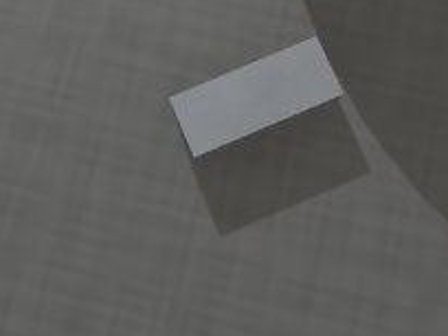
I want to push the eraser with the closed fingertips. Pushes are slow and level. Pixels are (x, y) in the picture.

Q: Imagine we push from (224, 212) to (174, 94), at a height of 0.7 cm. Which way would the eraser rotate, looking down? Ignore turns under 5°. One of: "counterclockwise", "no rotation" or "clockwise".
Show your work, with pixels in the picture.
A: In the picture, it goes mostly up.
The center of mass is at (255, 99).
The push's line passes left of the center of mass.
Pushing up, left of the center of mass, turns it clockwise.
Answer: clockwise
